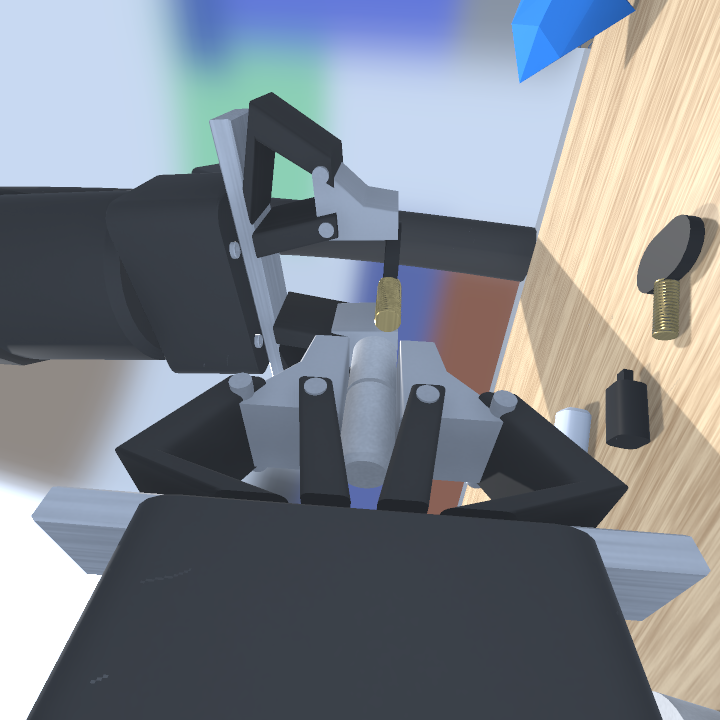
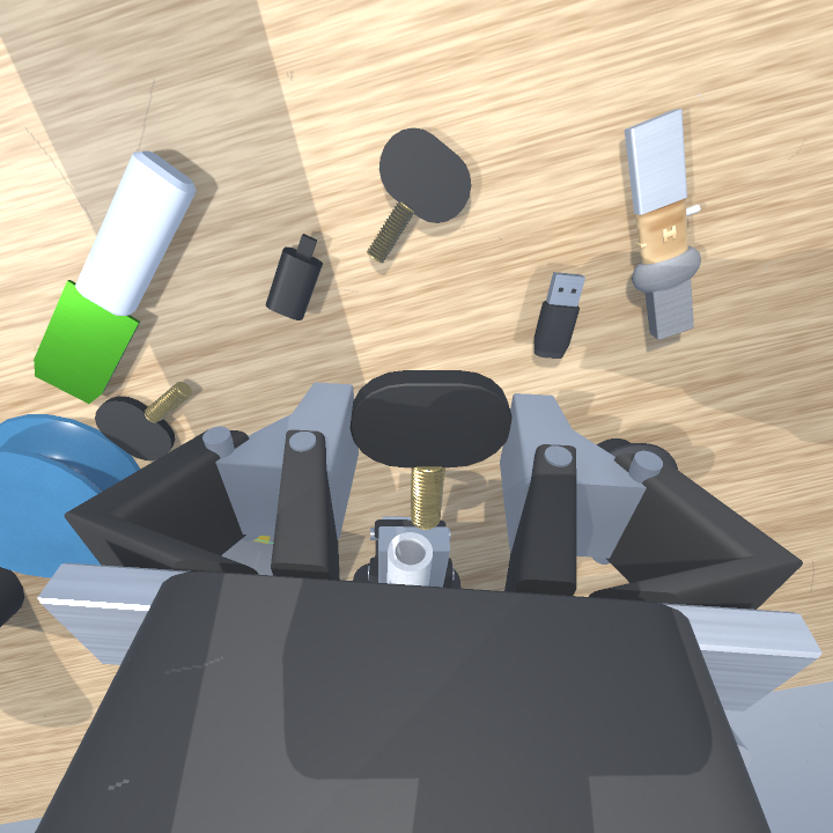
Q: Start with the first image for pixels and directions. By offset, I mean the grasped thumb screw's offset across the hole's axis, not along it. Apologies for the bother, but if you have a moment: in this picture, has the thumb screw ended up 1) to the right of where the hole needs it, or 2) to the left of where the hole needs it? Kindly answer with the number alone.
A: 1
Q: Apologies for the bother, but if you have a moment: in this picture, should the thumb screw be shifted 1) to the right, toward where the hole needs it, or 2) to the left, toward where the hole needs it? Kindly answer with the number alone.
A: 2
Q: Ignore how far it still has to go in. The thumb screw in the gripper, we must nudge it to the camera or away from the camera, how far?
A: Away from the camera, 3.5 mm.
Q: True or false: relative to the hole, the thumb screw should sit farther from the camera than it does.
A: True
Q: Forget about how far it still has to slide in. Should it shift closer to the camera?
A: No
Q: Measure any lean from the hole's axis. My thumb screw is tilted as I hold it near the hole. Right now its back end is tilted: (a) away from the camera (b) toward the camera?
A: a
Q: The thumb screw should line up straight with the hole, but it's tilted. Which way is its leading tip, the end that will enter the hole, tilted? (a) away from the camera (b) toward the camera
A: b
